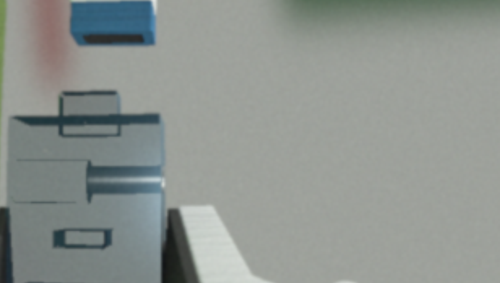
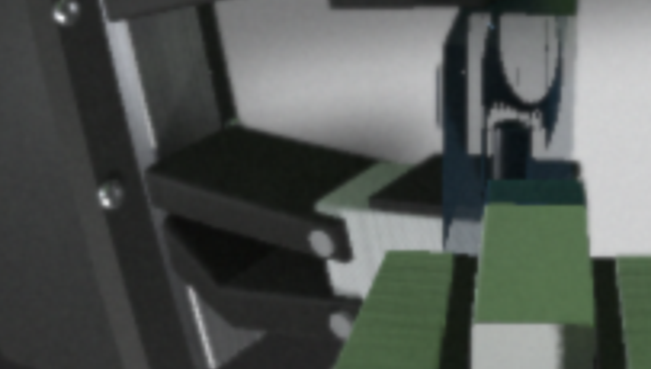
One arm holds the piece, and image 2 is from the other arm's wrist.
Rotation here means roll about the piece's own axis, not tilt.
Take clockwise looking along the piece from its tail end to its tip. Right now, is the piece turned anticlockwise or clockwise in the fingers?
Anticlockwise
